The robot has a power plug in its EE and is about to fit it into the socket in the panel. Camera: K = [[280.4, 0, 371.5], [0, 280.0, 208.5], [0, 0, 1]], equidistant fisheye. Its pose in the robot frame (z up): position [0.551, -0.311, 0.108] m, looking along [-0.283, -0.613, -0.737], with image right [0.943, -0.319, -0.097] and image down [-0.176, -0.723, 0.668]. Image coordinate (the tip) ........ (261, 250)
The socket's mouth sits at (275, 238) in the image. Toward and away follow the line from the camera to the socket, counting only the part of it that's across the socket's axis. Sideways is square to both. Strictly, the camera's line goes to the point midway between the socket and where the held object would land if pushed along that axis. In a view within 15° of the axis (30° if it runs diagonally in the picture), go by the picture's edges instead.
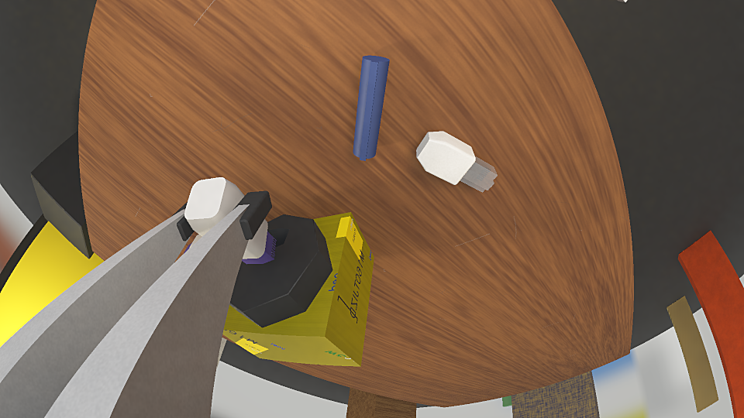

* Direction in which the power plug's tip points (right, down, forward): [0.08, 0.48, 0.87]
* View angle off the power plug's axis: 33°
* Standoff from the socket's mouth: 4.6 mm
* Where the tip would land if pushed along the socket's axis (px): (267, 256)
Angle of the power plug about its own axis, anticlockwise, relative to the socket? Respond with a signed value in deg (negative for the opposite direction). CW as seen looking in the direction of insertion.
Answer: +4
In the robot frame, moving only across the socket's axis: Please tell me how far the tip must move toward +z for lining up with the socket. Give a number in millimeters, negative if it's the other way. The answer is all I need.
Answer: -11.9
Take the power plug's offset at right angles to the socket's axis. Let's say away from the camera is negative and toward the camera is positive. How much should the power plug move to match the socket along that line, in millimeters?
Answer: -7.9 mm
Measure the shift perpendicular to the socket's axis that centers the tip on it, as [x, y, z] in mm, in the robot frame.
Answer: [0.1, 0.0, -11.9]
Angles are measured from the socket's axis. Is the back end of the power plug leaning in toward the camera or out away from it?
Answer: toward
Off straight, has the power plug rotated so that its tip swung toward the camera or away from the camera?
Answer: Away from the camera
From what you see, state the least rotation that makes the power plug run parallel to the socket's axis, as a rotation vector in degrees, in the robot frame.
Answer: [-20, 0, 15]
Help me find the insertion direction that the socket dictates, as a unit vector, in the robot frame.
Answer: [0.00, -1.00, 0.00]
